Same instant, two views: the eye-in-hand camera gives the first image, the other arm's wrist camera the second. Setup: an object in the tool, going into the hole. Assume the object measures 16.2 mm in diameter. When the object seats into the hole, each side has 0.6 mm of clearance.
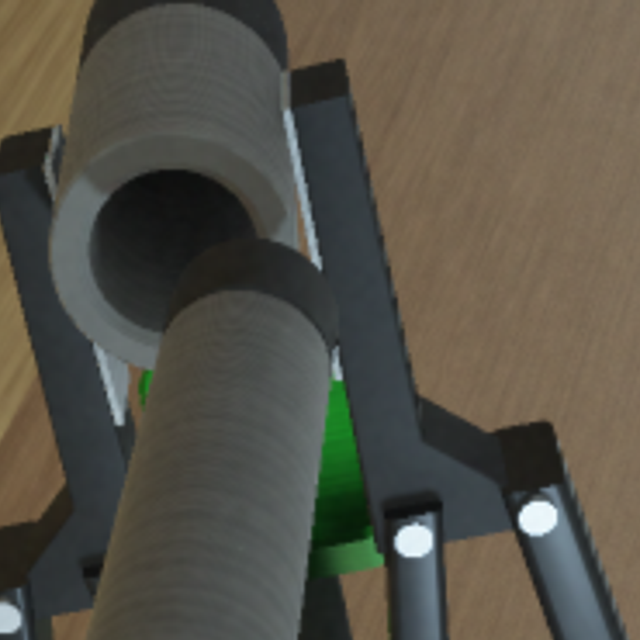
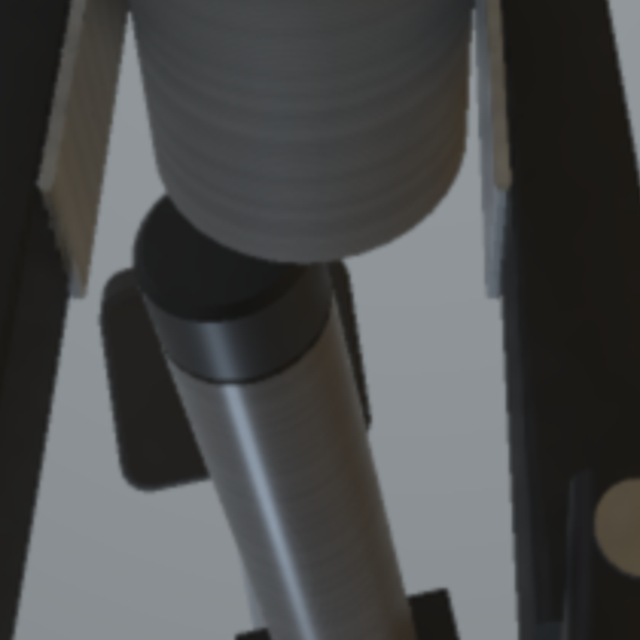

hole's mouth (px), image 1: (173, 259)
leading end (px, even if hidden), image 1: (254, 312)
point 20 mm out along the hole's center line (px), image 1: (168, 353)
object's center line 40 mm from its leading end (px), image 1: (207, 561)
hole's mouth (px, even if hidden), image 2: (311, 130)
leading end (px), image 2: (222, 233)
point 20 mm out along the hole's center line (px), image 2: (319, 268)
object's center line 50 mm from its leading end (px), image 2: (308, 513)
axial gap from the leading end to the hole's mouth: 0.0127 m
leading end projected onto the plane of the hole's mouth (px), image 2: (210, 143)
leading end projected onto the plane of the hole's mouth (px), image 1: (254, 254)

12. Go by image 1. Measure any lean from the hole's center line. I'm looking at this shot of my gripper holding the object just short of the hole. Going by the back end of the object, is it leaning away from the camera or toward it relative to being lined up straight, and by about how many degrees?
Away from the camera, 3°

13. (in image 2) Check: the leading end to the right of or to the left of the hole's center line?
left

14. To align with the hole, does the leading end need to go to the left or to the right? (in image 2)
right
